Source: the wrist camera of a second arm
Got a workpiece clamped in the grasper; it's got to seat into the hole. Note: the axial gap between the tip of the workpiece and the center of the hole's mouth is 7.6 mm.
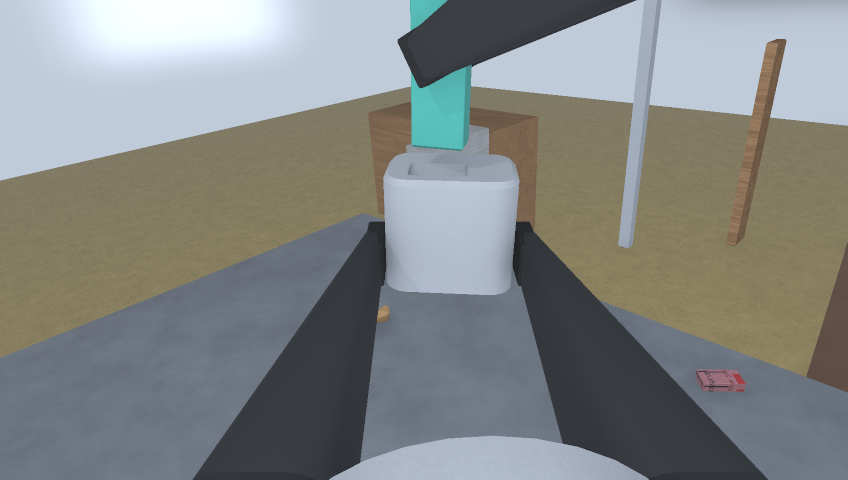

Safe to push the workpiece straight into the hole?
No. Tilt the workpiece's rear end 3 degrees further from the camera, pivoting on its leading end. Roll it 11 degrees anticlockwise, as seen from its rear end. Shift the workpiece 4.5 mm nearer to the camera. Then push it straight in.
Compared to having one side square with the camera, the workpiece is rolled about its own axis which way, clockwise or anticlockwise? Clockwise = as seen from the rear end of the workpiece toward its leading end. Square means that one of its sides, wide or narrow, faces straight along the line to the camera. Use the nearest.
clockwise
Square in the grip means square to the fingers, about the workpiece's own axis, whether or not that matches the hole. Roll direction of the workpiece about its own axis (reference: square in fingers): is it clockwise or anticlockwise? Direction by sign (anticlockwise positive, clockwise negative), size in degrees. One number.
13
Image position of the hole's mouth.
(438, 169)
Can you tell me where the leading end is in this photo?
(440, 145)
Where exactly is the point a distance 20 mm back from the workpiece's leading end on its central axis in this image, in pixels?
(441, 87)
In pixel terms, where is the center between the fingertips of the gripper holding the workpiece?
(427, 59)
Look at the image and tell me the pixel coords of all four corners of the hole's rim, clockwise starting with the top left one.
(410, 162), (467, 164), (467, 176), (406, 175)
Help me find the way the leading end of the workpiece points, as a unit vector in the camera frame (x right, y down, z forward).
[0.00, 0.87, 0.49]
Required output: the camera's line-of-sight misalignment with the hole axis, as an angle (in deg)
71
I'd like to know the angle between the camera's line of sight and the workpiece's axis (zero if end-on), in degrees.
71
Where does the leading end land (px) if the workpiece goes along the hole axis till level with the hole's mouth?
(440, 165)
